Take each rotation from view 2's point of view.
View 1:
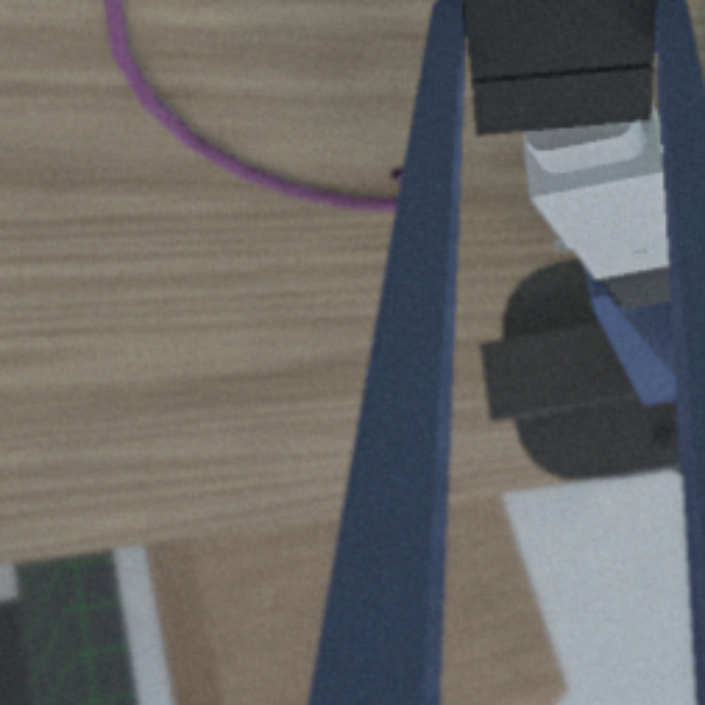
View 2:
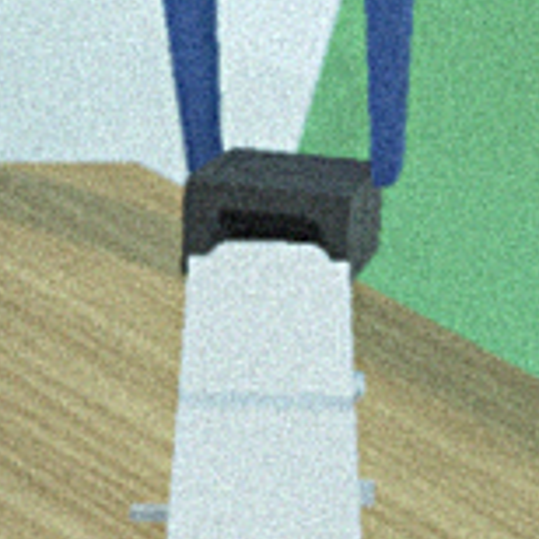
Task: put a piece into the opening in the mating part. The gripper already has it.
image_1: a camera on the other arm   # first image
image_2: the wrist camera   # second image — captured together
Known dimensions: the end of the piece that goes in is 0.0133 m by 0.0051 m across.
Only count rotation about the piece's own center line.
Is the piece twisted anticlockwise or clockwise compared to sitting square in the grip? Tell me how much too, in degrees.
0.0°
